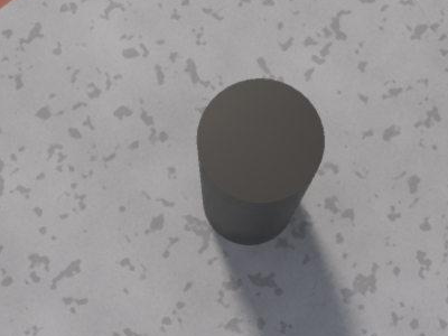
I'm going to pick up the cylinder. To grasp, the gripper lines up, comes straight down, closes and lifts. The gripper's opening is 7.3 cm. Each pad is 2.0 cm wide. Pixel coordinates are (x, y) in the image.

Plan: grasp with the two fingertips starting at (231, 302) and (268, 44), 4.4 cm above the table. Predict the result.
It's held firmly, and lifts cleanly.
